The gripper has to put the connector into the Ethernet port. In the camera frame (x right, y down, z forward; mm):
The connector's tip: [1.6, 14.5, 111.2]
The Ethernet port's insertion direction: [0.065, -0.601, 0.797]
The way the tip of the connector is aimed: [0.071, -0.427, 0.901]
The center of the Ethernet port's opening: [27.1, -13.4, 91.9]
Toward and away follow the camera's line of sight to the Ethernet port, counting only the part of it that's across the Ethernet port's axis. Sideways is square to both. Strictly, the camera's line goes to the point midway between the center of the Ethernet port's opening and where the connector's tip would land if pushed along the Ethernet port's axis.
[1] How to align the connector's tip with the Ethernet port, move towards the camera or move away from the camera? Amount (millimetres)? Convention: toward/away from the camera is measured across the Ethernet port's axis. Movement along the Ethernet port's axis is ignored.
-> Towards, 29.8 mm

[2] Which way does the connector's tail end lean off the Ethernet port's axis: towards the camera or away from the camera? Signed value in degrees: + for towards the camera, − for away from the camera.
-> 11.6

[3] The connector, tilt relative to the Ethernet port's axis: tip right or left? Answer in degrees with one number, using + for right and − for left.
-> -1.3

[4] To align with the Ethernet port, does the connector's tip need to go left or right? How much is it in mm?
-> Right, 30.1 mm
